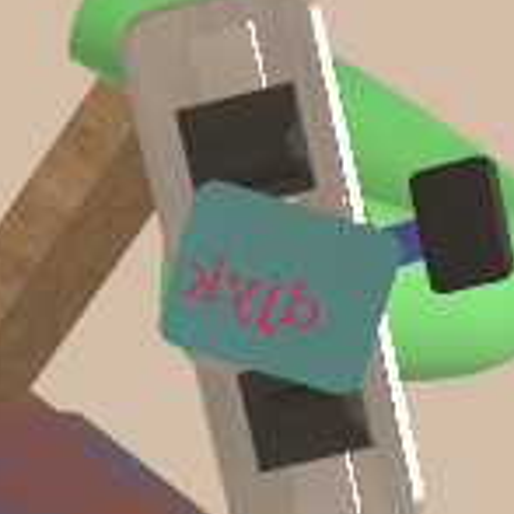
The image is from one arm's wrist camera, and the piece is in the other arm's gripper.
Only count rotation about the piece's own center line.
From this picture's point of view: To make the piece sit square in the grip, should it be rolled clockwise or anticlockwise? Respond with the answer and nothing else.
anticlockwise
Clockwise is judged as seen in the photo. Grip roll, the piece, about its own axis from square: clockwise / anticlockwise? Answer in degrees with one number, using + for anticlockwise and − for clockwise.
-29.7
